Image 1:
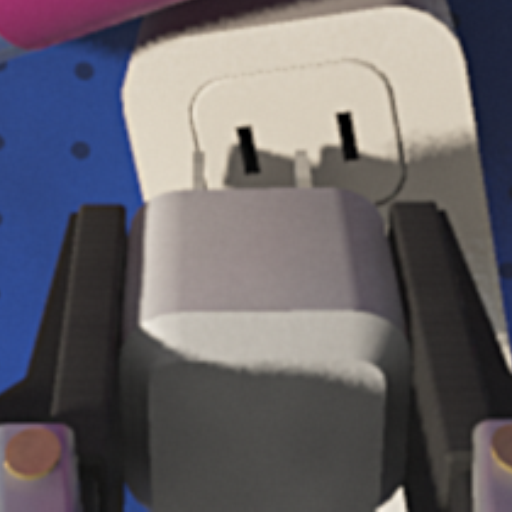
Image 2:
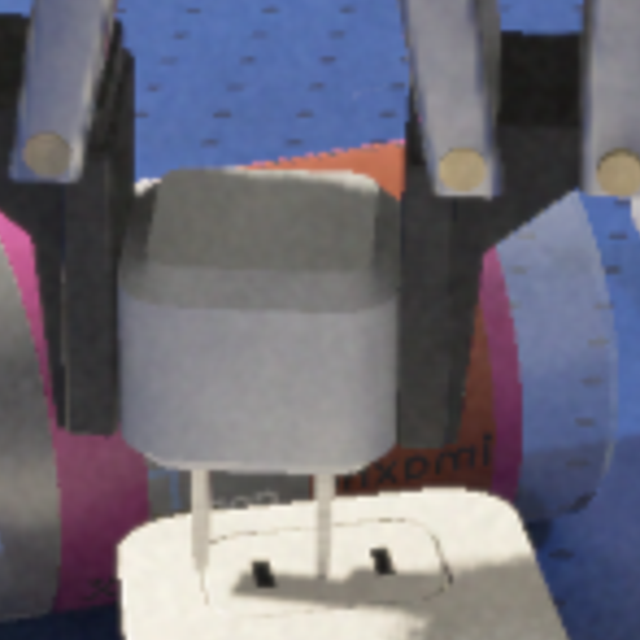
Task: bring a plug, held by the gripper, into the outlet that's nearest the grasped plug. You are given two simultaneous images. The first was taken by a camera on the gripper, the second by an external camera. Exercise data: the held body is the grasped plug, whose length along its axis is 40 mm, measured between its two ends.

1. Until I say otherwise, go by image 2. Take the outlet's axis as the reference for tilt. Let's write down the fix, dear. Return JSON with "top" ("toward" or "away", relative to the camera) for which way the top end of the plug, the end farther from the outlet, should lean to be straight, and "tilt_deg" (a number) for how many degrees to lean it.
{"top": "away", "tilt_deg": 8}
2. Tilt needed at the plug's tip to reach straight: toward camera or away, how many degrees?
Toward, 8°
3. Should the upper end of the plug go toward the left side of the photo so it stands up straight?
Yes
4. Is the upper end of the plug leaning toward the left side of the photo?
No
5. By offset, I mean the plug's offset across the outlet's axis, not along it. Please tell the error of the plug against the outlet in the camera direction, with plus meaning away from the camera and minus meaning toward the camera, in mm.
-1.9 mm
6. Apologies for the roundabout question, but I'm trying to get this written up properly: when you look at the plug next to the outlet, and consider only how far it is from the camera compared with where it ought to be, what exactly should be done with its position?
Move it farther from the camera
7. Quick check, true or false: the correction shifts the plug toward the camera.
False
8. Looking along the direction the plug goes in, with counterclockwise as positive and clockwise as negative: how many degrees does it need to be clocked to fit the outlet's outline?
11°
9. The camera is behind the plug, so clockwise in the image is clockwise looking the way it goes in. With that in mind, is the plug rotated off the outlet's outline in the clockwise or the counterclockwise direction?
It's rotated off in the clockwise direction.
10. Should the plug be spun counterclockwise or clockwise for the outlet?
Counterclockwise
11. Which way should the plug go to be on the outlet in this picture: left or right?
right
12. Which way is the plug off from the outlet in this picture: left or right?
left
